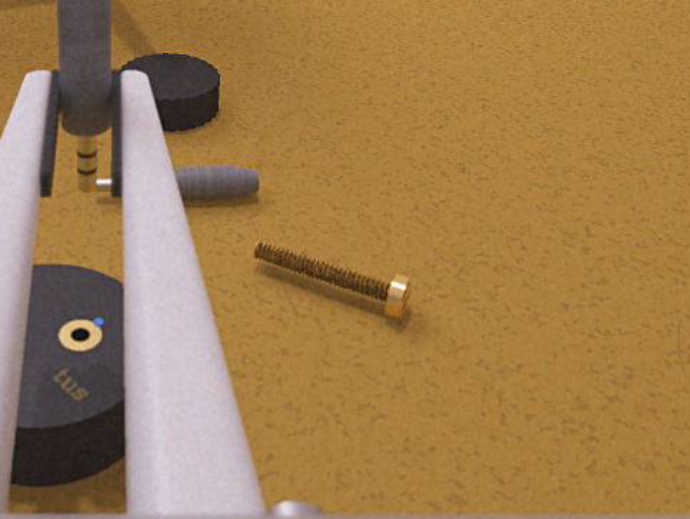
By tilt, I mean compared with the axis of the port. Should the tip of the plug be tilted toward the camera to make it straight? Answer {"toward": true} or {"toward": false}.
{"toward": true}

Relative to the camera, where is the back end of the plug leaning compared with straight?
Toward the camera

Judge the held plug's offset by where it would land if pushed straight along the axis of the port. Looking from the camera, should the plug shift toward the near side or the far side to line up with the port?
Far side

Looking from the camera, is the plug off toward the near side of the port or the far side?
Near side

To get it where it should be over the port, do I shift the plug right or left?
left

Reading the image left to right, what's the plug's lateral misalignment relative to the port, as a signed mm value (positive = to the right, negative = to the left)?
+2 mm
